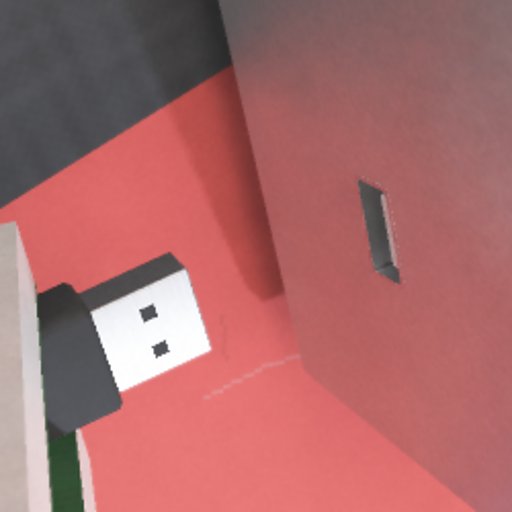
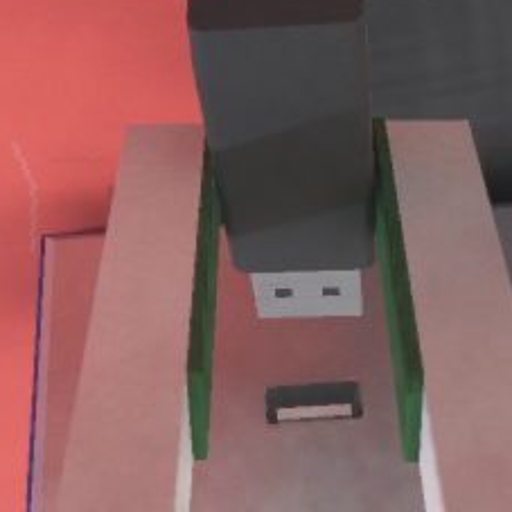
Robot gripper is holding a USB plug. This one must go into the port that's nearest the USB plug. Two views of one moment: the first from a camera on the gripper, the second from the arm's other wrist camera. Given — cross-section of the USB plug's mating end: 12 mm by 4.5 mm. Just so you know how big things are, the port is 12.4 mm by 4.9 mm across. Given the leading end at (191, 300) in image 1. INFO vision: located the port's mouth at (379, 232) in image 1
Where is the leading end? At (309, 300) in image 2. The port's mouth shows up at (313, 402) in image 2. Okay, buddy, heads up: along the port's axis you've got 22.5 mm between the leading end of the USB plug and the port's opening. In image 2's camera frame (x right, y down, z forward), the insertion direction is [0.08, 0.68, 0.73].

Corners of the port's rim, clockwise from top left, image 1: (357, 178), (384, 191), (401, 286), (374, 269)
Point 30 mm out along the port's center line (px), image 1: (144, 337)
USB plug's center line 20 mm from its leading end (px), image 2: (298, 202)
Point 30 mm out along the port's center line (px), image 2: (313, 293)
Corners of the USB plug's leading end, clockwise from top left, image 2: (258, 284), (360, 281), (362, 316), (258, 319)
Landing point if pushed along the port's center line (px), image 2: (310, 379)
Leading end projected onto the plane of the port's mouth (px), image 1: (363, 224)

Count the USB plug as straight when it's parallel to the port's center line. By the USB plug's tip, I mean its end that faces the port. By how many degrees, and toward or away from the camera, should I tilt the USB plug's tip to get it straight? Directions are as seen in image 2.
3 degrees, away from the camera.

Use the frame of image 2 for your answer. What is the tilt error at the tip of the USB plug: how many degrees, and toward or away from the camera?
3° toward the camera

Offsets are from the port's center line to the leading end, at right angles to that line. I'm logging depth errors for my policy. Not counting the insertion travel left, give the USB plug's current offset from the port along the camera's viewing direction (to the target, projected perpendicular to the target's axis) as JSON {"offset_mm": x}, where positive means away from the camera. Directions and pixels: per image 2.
{"offset_mm": 3.0}

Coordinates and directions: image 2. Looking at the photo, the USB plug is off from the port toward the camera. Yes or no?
No

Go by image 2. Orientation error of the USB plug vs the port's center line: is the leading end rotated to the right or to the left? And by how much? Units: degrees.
Right, 3°

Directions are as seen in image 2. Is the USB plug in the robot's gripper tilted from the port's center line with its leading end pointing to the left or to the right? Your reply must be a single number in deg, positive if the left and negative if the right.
-3

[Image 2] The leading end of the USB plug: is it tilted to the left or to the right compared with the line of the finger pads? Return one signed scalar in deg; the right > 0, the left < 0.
4

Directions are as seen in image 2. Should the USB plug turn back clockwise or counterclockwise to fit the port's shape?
counterclockwise

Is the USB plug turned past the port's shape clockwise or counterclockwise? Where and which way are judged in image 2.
clockwise

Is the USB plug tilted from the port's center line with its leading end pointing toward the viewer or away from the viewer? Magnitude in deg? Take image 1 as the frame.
Toward, 4°

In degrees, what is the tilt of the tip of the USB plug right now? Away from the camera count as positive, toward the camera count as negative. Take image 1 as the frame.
-4°

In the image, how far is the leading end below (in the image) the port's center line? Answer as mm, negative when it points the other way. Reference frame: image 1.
-1.6

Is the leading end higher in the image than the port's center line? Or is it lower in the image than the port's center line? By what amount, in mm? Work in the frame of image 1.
Higher, 1.6 mm

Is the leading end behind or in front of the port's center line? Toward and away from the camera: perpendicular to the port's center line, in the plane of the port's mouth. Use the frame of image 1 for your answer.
Behind

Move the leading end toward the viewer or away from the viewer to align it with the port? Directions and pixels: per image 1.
Toward
